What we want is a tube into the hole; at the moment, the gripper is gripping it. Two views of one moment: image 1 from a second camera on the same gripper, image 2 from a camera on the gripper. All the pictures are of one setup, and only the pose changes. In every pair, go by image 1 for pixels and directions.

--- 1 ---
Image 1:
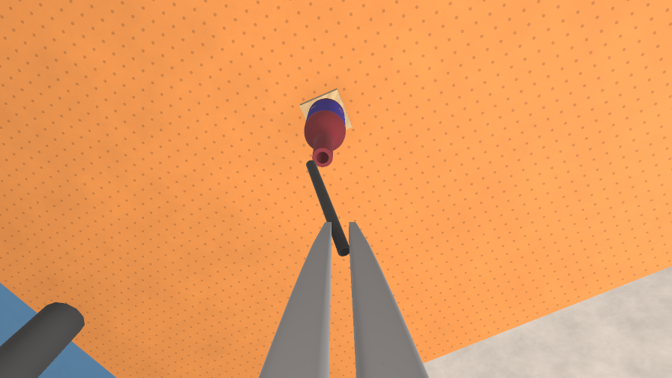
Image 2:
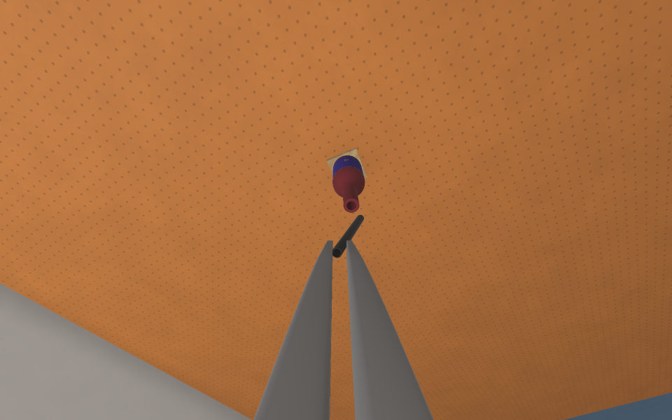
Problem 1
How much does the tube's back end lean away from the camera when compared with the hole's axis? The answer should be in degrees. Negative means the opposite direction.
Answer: 9.7
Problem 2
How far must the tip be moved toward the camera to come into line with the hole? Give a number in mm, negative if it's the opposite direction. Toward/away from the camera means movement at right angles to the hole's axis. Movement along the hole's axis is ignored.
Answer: -2.0

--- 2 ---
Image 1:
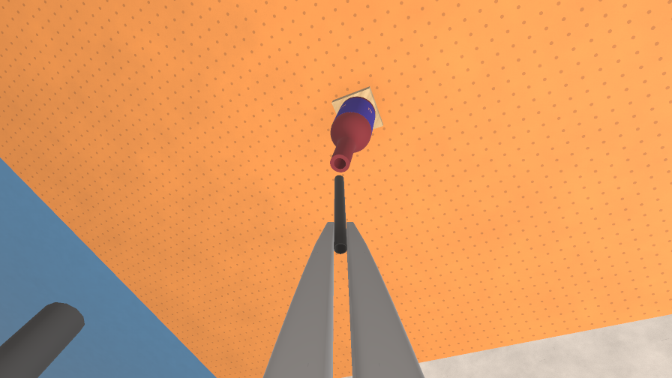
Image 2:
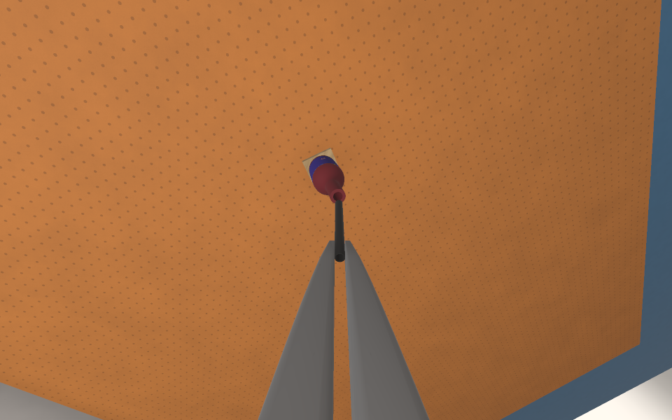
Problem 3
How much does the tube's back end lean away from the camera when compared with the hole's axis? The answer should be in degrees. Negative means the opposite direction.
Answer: -7.2
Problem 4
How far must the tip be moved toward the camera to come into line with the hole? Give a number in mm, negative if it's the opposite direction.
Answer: 0.1

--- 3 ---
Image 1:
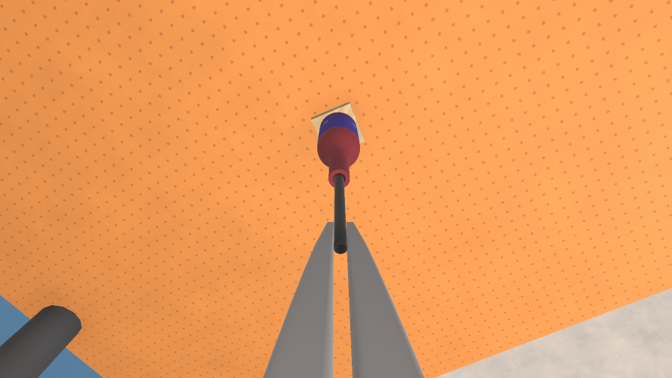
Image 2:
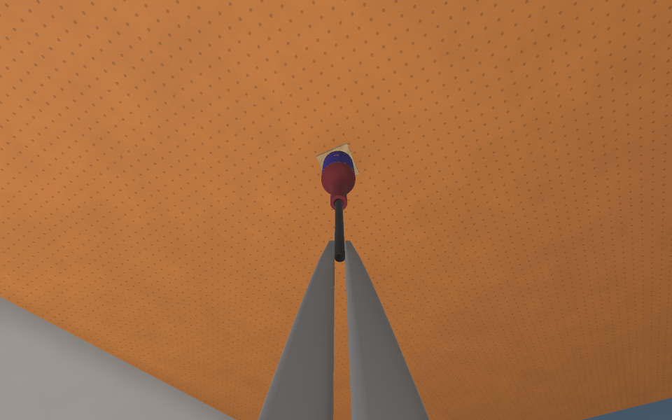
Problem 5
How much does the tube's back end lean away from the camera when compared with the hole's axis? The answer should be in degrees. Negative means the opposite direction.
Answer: 0.0
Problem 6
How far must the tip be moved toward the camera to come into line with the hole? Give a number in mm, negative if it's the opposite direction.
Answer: 0.0

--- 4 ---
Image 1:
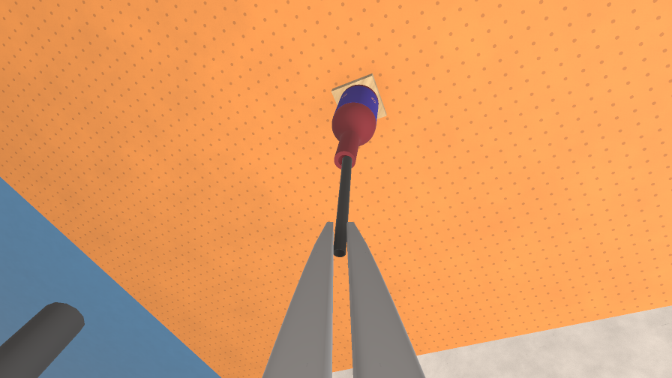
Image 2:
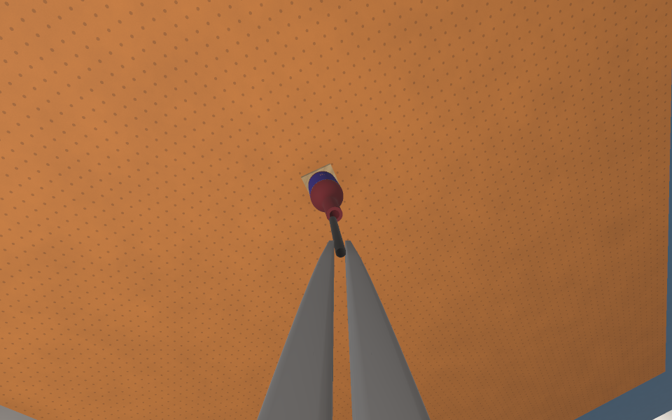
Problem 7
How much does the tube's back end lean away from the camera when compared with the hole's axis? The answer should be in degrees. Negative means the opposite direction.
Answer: 5.7
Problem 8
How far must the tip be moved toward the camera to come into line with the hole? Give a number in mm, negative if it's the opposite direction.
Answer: -3.3

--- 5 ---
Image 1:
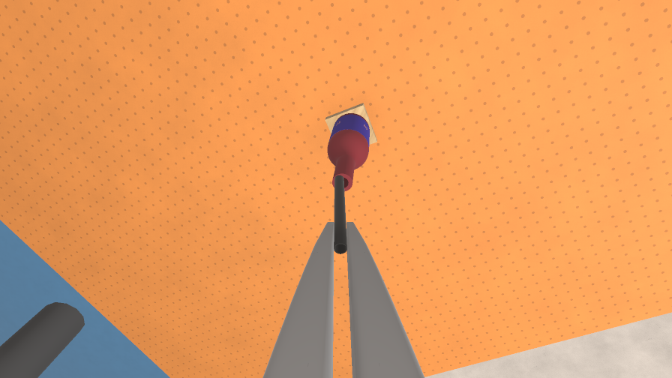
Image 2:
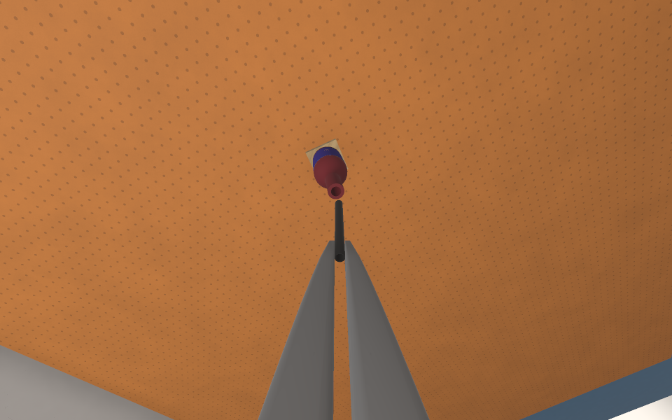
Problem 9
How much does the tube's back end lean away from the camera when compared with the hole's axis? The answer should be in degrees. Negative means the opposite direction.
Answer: -3.2
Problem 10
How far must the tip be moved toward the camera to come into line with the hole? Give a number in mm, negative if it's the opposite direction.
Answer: -6.9
